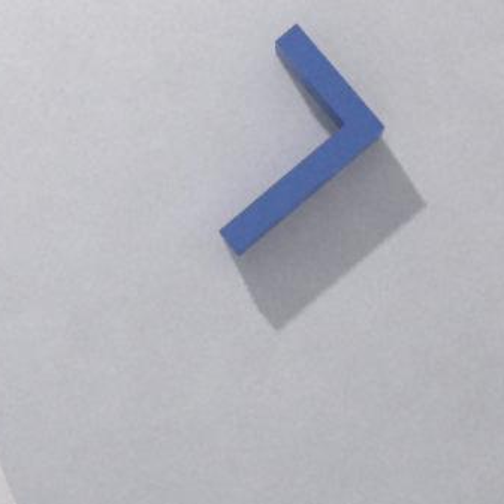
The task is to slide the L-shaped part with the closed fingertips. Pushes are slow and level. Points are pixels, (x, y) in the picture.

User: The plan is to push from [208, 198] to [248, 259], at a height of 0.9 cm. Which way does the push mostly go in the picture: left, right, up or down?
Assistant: down

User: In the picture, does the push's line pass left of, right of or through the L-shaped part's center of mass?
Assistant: Left of it

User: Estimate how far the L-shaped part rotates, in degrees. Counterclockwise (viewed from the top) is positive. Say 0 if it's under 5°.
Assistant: 16
